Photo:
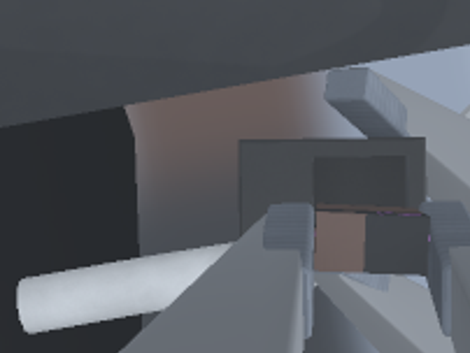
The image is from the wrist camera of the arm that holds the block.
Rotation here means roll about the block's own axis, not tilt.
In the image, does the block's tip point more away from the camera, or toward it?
away

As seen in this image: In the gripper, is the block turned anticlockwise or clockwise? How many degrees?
clockwise, 4°

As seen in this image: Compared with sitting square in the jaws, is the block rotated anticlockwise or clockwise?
clockwise
